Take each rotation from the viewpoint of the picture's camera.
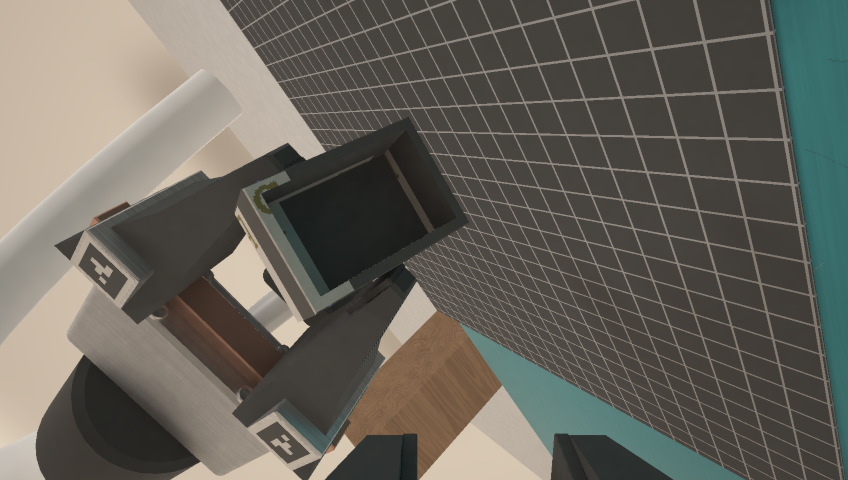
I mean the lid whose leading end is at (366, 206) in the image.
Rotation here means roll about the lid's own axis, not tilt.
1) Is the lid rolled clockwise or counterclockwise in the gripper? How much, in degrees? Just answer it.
clockwise, 14 degrees
